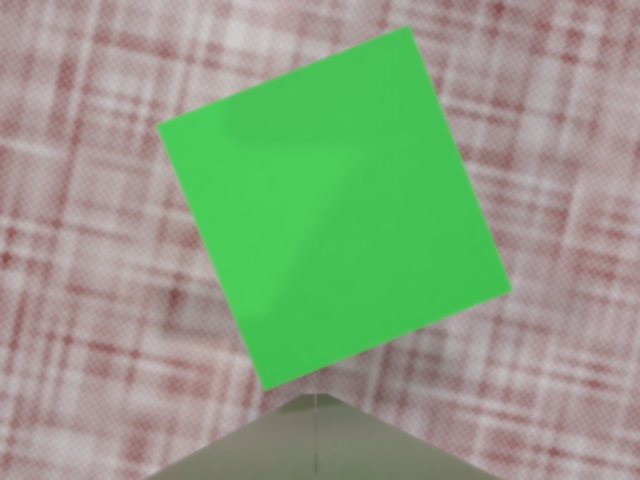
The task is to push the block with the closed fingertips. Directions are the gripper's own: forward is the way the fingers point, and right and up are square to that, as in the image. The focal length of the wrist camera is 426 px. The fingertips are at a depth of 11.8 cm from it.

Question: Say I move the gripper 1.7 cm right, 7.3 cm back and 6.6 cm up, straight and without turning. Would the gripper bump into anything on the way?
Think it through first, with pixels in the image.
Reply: Path of the gripper's tip: [315, 420] to [474, 96]
Height above the table: 1.0 cm to 8.3 cm
After 1.6 cm, a finger hits the block at [263, 390].
Answer: Yes
